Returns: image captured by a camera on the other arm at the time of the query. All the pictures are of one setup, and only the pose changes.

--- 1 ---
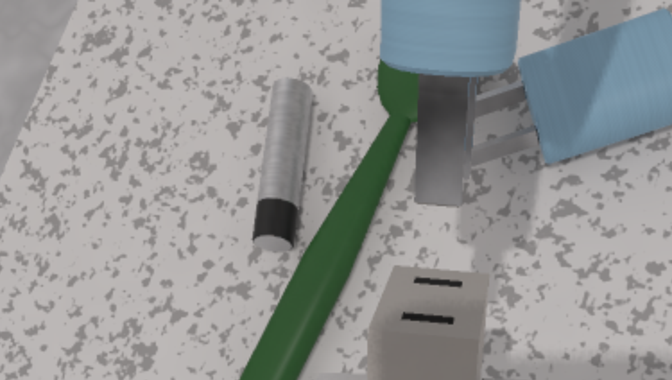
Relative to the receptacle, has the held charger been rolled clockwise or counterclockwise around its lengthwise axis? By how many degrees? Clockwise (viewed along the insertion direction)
clockwise, 1 degree
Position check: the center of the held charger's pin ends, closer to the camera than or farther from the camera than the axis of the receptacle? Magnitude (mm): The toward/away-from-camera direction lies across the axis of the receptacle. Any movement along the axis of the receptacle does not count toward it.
farther, 6 mm
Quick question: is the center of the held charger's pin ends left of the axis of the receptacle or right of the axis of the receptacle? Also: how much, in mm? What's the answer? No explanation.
right, 1 mm
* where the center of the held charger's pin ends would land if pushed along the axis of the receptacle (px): x=438, y=282
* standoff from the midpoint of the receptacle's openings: 14 mm

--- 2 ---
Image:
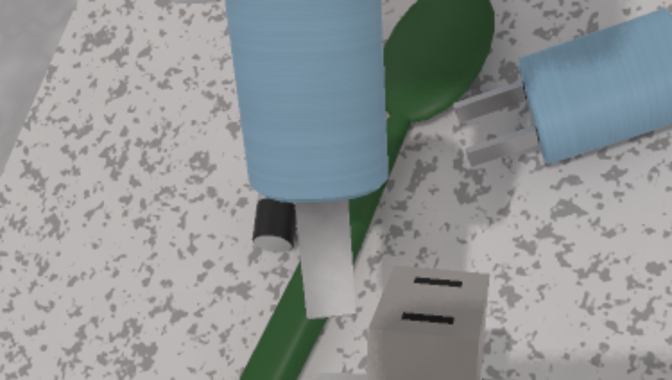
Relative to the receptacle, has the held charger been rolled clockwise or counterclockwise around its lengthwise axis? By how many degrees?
counterclockwise, 16 degrees
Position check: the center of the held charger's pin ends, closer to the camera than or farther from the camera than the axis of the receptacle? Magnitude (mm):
closer, 5 mm
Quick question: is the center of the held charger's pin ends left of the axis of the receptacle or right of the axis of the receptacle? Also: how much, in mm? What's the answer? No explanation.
left, 15 mm
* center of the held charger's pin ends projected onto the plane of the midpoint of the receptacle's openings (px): x=328, y=311
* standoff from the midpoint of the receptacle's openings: 3 mm

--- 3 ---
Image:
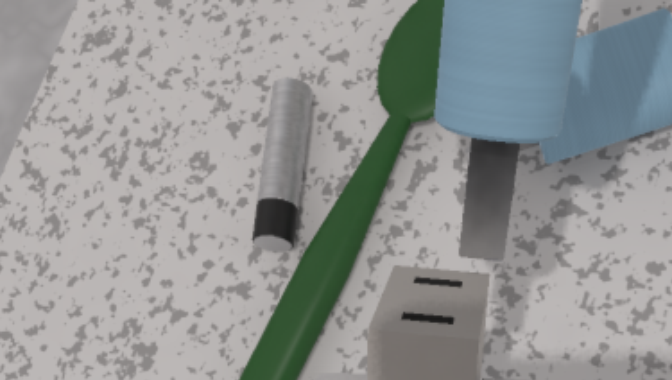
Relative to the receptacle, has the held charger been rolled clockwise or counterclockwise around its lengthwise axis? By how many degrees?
counterclockwise, 3 degrees
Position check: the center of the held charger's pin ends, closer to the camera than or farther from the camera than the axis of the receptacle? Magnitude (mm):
farther, 7 mm
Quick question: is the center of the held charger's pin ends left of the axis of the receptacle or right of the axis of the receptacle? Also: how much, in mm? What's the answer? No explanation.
right, 6 mm
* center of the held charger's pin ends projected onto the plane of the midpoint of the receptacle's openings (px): x=478, y=283
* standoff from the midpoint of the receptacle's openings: 6 mm

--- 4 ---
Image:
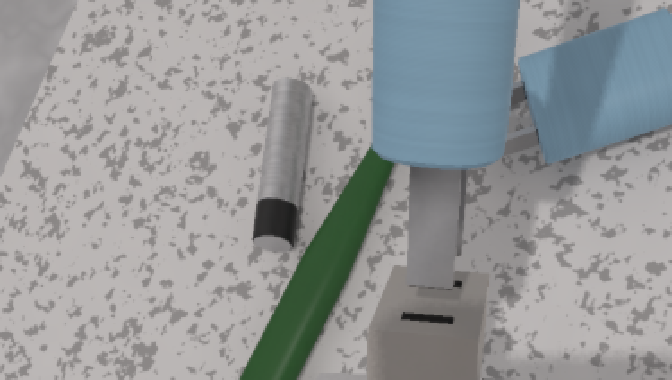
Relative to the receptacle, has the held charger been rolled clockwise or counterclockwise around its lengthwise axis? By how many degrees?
0 degrees
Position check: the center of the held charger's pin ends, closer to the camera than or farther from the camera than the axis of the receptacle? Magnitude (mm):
0 mm
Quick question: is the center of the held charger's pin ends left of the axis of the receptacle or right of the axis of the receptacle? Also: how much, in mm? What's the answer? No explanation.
0 mm
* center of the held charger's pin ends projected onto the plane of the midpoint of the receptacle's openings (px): x=433, y=299
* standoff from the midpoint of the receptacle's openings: 5 mm

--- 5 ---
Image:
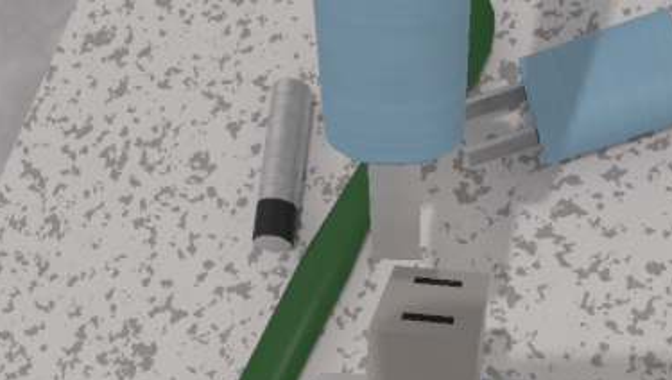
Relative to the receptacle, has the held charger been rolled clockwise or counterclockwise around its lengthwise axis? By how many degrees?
counterclockwise, 7 degrees
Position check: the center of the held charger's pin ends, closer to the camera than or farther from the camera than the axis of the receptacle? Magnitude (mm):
0 mm
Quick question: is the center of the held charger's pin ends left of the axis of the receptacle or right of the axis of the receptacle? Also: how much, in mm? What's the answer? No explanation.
left, 5 mm
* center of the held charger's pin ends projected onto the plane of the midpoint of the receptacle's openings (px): x=396, y=296
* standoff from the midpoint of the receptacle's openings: 10 mm

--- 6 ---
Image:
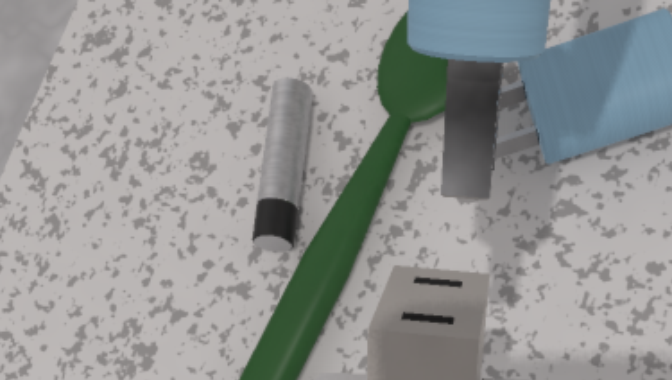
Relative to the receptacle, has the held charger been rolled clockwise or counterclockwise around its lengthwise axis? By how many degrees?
counterclockwise, 1 degree
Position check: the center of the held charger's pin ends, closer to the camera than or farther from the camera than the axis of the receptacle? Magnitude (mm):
farther, 2 mm
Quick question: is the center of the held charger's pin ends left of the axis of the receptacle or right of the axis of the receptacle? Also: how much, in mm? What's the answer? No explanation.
right, 4 mm
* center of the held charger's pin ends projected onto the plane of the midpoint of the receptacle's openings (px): x=461, y=294
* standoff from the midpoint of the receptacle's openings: 16 mm

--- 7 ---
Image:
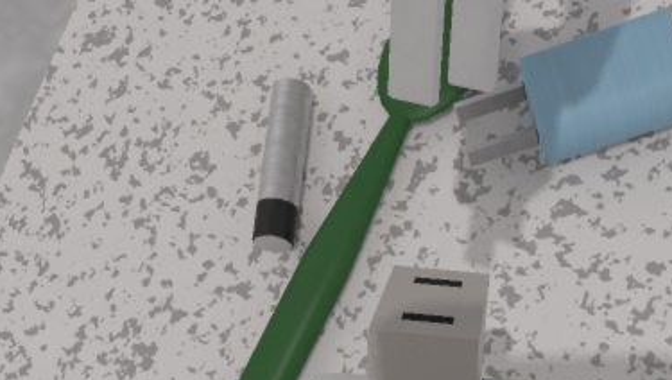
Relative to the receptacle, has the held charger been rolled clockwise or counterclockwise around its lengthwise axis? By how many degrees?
clockwise, 28 degrees
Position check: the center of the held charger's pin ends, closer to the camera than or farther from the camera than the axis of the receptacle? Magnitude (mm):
closer, 3 mm
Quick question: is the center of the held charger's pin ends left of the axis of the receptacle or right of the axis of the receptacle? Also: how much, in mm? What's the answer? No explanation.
0 mm
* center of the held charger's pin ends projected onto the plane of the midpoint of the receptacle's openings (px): x=432, y=306
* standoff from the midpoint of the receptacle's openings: 28 mm

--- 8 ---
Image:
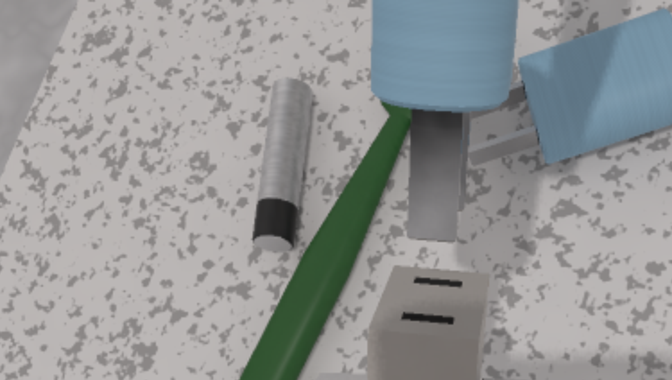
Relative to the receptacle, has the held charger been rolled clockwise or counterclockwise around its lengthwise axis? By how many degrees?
0 degrees
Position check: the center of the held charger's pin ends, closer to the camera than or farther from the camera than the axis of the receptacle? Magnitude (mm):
0 mm
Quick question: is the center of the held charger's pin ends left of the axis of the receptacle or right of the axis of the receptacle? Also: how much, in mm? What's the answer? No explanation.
0 mm
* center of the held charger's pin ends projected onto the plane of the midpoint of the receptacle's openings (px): x=433, y=299
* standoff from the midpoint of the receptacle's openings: 11 mm
